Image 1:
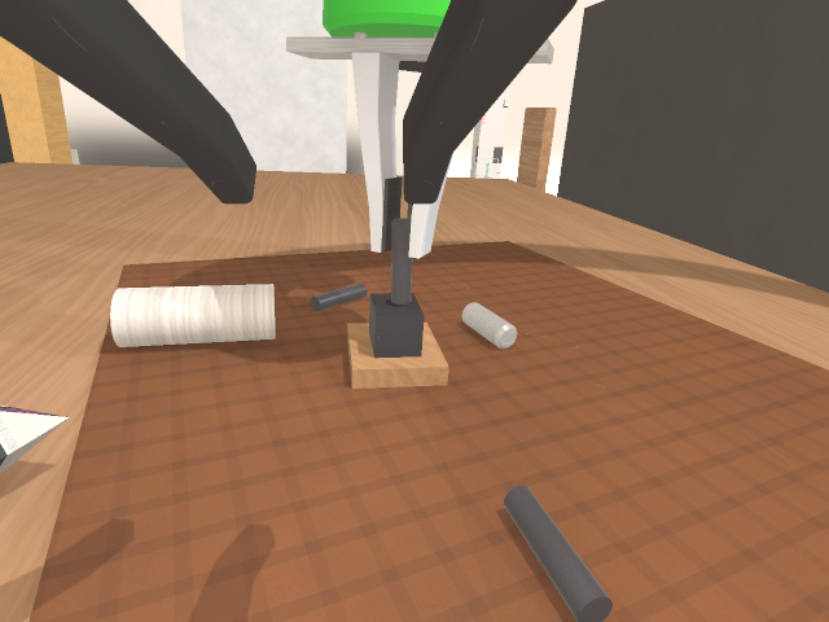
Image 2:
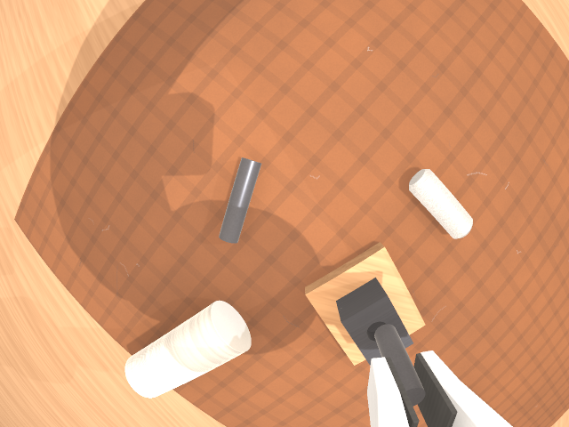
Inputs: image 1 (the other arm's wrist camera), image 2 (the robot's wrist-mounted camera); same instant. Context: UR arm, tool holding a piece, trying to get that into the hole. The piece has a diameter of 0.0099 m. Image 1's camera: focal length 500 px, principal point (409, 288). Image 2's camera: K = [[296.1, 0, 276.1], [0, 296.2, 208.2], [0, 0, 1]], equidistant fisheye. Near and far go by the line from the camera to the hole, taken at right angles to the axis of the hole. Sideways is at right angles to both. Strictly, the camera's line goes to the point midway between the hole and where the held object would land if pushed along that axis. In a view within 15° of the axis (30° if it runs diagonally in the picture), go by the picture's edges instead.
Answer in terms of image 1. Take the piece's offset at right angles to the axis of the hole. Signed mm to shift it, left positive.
3 mm
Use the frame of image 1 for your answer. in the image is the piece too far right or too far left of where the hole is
too far right
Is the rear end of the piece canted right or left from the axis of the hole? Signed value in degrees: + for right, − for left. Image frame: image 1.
-1
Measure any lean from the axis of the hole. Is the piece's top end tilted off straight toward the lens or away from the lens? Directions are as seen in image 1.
Toward the lens, 3 degrees.
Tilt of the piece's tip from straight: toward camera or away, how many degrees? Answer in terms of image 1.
Away, 3°
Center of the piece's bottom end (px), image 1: (400, 300)
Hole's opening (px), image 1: (395, 302)
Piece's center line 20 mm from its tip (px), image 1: (401, 262)
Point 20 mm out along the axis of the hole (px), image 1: (397, 264)
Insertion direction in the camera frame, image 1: [-0.05, 0.94, 0.33]
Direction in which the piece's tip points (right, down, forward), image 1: [-0.03, 0.93, 0.37]
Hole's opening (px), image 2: (377, 331)
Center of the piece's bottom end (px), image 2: (385, 333)
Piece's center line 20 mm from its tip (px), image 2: (397, 361)
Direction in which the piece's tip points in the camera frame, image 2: [0.08, -0.19, 0.98]
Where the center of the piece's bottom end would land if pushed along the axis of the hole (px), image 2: (384, 331)
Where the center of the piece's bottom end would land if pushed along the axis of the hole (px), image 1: (400, 303)
